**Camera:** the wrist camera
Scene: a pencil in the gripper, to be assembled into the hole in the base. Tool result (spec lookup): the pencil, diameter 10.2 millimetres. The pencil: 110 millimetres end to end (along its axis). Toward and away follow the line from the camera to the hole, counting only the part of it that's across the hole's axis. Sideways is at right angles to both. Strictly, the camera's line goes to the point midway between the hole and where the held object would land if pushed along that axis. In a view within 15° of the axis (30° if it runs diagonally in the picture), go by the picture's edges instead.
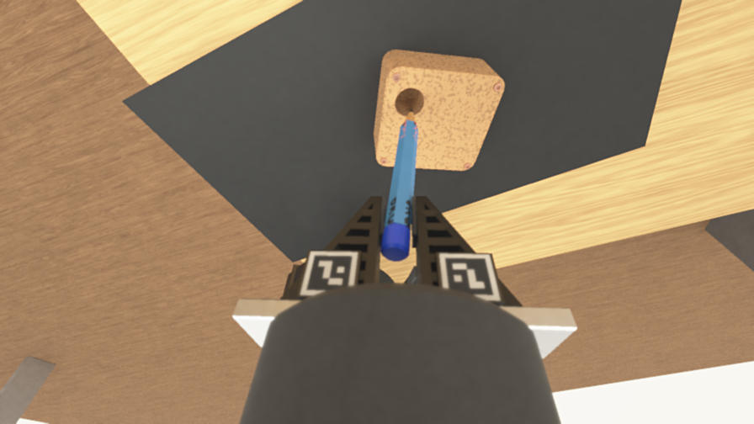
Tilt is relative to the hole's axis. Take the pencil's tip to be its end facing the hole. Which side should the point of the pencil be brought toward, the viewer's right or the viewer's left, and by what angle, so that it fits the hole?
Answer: The viewer's left, 11°
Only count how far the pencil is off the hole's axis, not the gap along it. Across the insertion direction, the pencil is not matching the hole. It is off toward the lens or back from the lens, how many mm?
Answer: Back from the lens, 2.6 mm.
